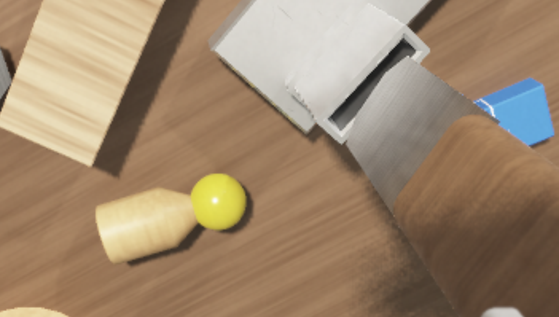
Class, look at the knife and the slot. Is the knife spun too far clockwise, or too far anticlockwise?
anticlockwise

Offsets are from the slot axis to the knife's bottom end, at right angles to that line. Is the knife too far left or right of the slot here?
left

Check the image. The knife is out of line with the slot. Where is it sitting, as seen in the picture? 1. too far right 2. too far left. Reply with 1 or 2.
2
